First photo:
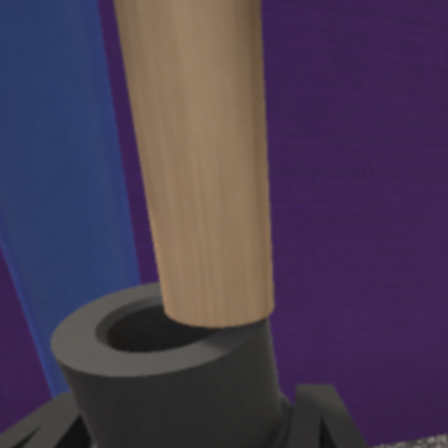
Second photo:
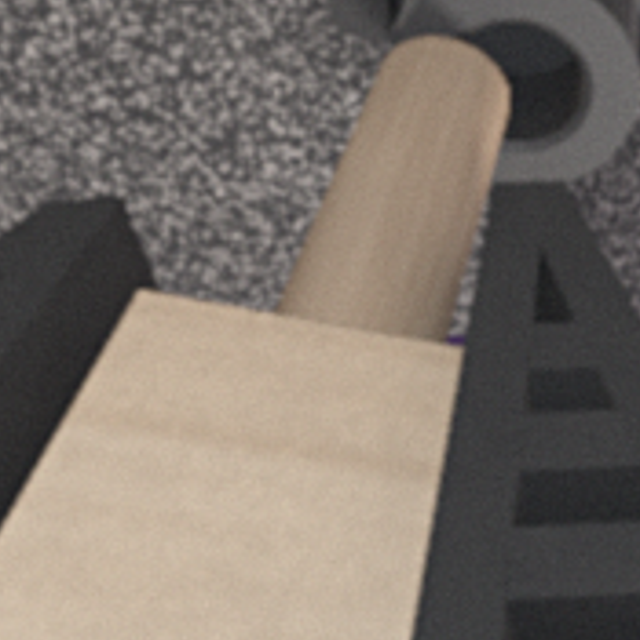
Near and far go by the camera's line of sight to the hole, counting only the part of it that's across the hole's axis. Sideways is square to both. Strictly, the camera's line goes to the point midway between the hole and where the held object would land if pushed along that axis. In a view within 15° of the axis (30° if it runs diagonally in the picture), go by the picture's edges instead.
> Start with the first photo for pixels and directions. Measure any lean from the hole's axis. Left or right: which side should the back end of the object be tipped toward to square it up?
Left
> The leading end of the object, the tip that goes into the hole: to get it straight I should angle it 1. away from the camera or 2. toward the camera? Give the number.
1
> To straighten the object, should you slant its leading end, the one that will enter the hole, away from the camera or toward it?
away
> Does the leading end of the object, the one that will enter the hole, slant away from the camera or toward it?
toward
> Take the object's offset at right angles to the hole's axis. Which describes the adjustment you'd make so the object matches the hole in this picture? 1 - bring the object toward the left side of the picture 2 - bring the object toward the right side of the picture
1
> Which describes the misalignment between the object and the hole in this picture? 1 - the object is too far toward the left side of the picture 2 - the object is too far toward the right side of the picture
2
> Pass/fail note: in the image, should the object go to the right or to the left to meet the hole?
To the left
